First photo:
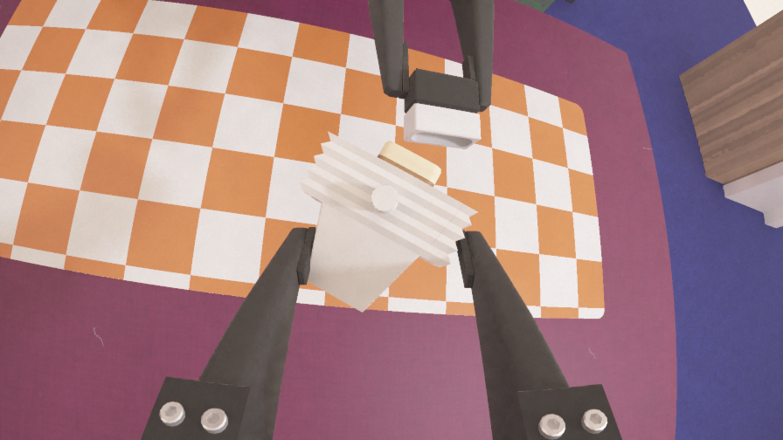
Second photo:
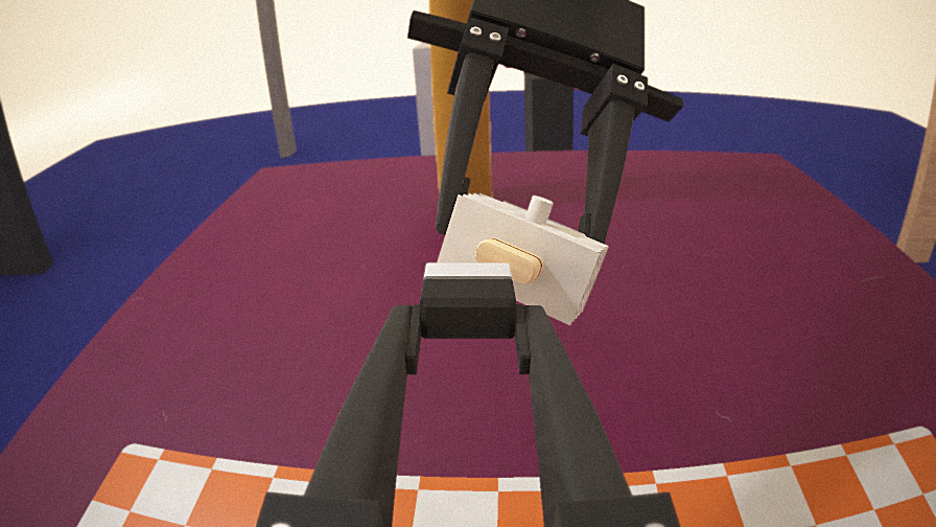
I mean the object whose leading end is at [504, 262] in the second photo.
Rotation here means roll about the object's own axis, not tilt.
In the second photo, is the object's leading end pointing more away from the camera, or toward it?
toward
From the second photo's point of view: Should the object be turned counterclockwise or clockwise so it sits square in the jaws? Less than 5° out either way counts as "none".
none
